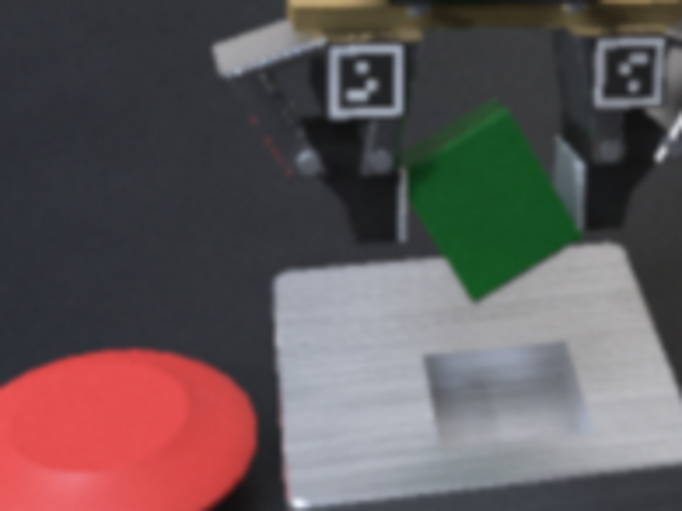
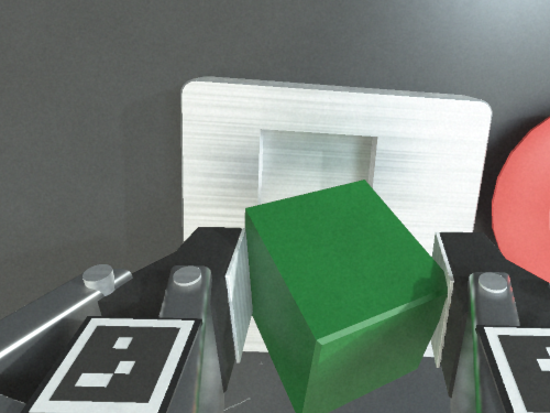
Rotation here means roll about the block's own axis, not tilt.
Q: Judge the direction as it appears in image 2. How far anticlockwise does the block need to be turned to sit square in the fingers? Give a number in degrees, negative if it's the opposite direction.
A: 8

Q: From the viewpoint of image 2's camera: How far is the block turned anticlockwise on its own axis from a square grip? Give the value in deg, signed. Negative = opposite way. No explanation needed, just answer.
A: -8

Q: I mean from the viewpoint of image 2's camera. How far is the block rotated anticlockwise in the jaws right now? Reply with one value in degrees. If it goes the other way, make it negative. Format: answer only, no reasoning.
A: -8
